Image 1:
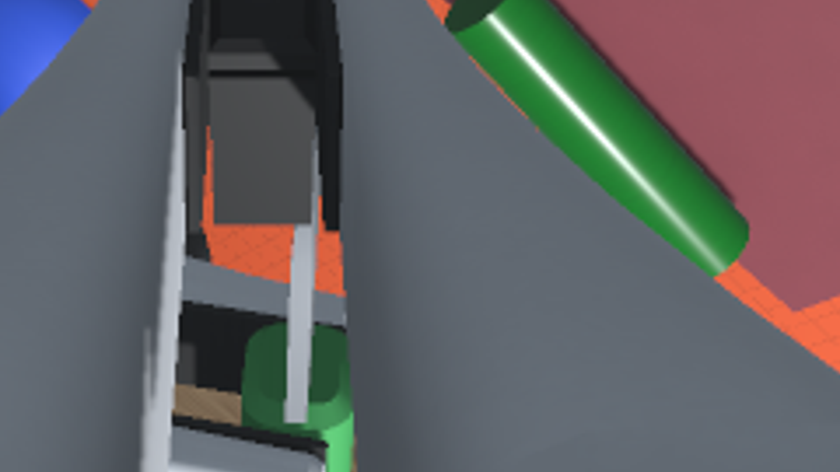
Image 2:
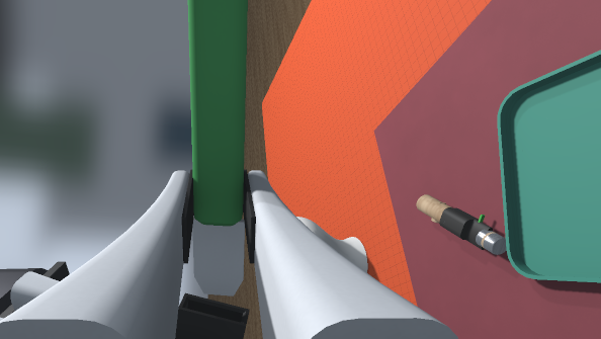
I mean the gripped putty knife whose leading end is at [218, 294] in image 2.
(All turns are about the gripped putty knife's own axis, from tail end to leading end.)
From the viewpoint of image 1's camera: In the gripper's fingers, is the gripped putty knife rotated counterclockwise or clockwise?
Counterclockwise
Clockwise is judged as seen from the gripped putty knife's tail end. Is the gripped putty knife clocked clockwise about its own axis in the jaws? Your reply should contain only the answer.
Yes
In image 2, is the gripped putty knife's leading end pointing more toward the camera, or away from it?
Away
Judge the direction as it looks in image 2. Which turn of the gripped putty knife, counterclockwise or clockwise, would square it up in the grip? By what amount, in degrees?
Counterclockwise, 7°
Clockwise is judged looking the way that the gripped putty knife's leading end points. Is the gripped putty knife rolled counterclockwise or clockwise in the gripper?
Clockwise
